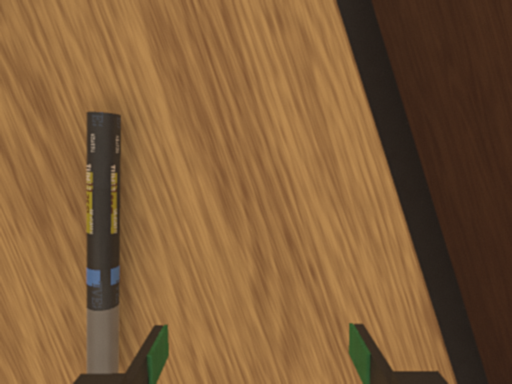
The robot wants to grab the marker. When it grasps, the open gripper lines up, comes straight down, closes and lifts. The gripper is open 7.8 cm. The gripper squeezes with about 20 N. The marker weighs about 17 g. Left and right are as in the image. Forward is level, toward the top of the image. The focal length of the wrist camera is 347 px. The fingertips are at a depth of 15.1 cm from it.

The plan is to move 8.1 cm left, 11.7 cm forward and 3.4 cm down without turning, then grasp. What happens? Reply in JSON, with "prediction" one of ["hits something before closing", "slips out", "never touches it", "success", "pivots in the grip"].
{"prediction": "never touches it"}
